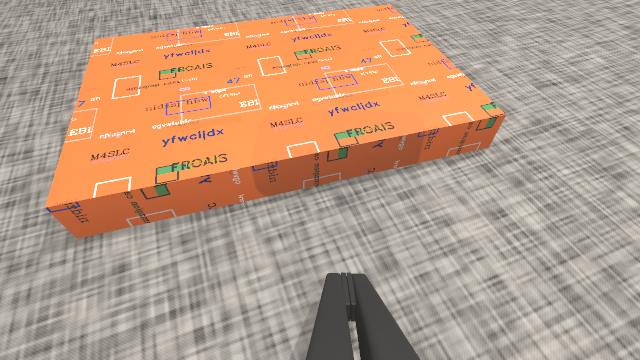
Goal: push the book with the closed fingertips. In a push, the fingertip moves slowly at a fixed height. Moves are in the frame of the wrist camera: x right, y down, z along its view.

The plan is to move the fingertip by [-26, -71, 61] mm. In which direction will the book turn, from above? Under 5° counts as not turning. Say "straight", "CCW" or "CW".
straight

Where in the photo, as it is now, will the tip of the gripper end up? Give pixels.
[289, 117]

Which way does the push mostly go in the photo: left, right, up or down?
up

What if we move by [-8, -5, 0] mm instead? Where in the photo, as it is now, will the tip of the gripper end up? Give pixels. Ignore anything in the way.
[323, 265]

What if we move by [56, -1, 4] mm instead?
[492, 274]

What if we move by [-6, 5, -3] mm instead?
[330, 295]
